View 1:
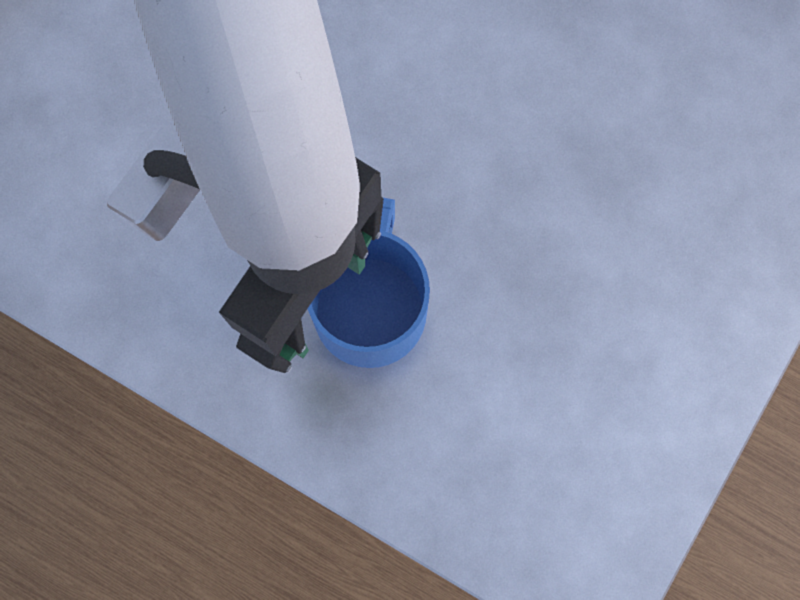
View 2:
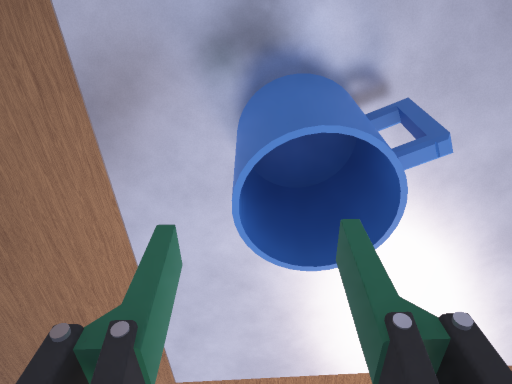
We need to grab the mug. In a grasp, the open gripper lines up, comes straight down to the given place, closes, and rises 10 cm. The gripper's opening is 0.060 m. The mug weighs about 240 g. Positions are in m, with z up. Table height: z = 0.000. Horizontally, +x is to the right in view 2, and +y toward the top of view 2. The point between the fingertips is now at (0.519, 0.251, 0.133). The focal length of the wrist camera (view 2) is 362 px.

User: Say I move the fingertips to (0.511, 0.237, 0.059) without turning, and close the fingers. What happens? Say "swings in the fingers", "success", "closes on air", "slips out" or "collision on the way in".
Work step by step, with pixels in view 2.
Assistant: Open fingertips: (188, 179) and (294, 176)
Their height above the table: 0.059 m
Way in: clear.
The fingers overlap it by 0.030 m from their tips.
Width at the pads: 0.004 m
Once gripped, the pads press on it about 5° from head-on.
Weight: about 240 g
Center of mass: (314, 156), 0.047 m horizontally from the middle of where it's gripped
The pads can hold that.
Answer: success

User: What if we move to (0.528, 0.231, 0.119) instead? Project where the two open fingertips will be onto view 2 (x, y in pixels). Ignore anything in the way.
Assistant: (210, 259) and (347, 255)

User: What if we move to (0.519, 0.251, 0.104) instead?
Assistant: (189, 203) and (324, 199)

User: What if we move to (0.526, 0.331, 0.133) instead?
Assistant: (171, 11) and (402, 4)

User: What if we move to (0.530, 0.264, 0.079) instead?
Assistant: (217, 151) and (341, 147)

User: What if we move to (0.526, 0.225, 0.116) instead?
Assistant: (208, 265) and (340, 261)

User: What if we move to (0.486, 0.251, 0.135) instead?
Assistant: (90, 250) and (251, 245)

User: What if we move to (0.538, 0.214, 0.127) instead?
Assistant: (234, 299) and (368, 295)

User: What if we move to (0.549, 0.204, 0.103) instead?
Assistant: (257, 277) and (373, 274)
